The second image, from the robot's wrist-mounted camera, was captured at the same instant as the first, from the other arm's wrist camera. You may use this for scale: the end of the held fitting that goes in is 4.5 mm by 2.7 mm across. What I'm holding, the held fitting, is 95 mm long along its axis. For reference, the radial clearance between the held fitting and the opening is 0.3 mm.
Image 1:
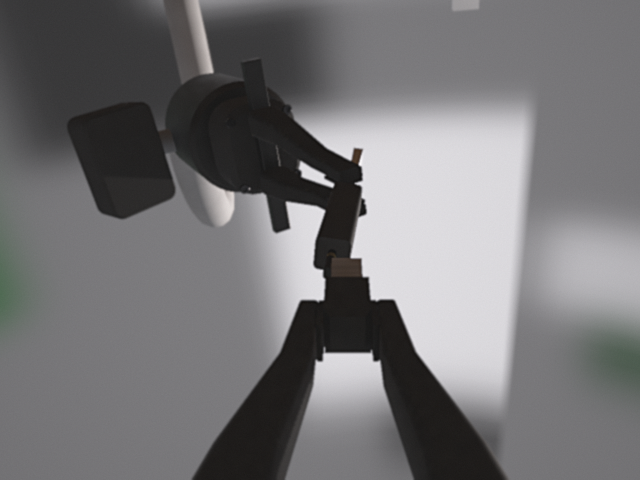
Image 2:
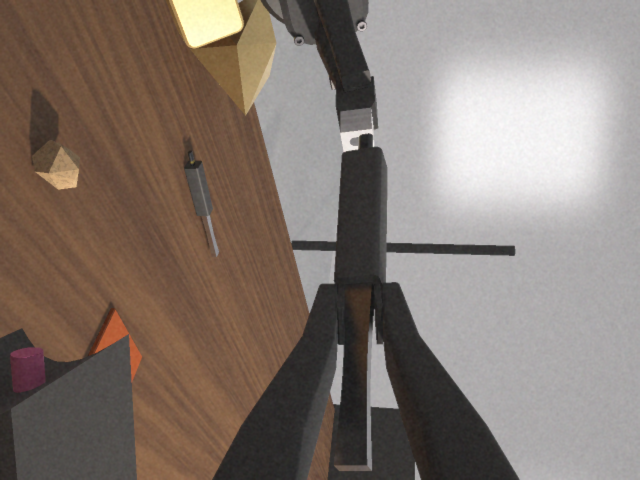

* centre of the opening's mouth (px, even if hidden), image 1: x=347, y=273
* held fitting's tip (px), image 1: x=327, y=273
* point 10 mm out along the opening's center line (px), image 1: x=346, y=257
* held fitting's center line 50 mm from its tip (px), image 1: x=346, y=200
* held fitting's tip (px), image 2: x=365, y=136
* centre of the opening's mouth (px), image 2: x=357, y=141
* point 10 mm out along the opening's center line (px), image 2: x=358, y=161
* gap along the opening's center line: 6 mm
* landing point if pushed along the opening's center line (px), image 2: x=365, y=125
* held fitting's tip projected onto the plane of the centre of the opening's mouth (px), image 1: x=326, y=283

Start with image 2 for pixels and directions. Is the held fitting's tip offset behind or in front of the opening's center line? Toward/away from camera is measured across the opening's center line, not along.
in front

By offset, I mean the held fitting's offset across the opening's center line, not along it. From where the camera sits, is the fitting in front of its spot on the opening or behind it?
in front

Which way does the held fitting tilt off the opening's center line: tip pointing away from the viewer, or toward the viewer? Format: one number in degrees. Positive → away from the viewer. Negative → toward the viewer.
-7

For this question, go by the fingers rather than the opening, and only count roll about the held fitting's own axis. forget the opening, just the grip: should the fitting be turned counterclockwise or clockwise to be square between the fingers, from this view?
clockwise

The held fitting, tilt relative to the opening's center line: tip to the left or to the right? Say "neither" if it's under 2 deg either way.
right

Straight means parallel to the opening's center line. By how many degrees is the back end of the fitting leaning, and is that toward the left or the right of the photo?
3°, toward the left.

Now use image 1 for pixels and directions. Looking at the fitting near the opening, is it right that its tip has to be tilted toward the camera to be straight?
Yes

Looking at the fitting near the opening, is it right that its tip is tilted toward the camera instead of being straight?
No

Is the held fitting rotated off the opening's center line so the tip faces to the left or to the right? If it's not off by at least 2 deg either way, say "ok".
left

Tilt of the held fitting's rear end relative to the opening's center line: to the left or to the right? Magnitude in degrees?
right, 6 deg

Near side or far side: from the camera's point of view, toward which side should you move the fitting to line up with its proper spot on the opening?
Near side

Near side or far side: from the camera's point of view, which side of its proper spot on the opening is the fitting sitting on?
Far side
